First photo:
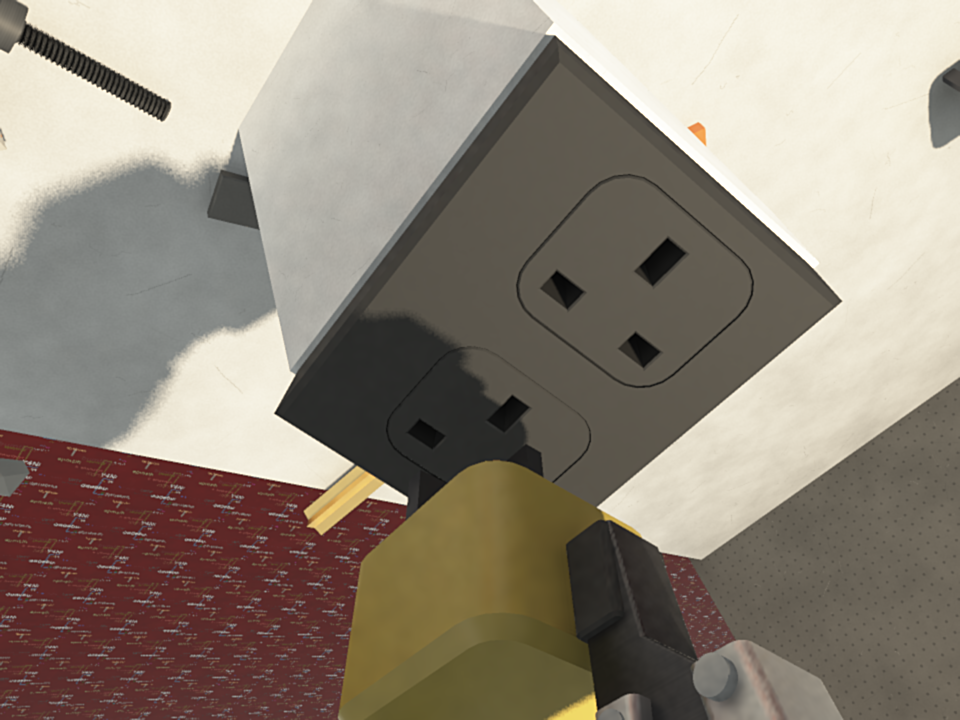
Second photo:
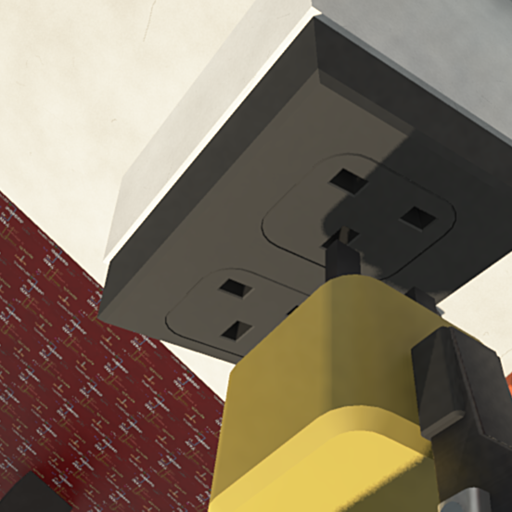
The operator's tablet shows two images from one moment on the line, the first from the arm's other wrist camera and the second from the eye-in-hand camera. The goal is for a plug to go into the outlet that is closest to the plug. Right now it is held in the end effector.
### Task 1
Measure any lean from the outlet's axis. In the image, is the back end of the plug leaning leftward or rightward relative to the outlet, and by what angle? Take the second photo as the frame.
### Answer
Leftward, 3°

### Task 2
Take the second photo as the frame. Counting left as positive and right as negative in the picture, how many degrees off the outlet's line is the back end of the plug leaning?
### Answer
3°

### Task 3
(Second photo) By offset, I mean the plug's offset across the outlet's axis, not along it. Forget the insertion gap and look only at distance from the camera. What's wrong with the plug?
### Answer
Too far from the camera.

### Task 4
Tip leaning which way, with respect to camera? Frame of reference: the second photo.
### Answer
Away from the camera.

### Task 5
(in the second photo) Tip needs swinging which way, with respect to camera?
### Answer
Toward the camera.

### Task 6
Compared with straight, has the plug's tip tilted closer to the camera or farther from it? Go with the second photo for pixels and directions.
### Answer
Farther from the camera.

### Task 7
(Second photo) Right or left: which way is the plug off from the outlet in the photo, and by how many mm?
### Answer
Left, 3.3 mm
